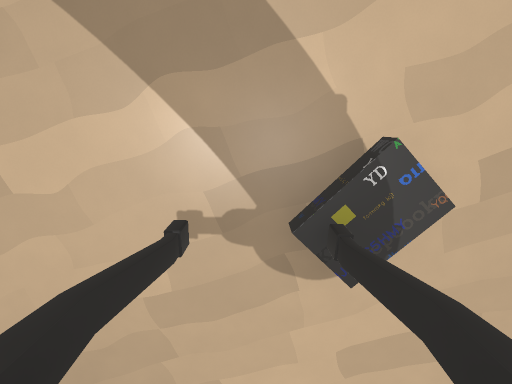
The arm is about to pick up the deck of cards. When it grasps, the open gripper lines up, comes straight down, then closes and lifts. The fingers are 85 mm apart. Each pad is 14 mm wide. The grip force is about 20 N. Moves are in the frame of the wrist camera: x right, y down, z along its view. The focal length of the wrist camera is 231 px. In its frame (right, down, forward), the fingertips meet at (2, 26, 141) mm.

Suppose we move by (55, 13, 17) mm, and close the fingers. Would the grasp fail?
Yes.

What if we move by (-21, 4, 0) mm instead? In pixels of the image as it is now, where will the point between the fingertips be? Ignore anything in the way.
(224, 241)

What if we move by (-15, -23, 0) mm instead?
(234, 197)

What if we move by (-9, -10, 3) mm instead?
(244, 217)

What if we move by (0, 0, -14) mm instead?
(258, 239)

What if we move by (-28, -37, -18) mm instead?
(206, 171)
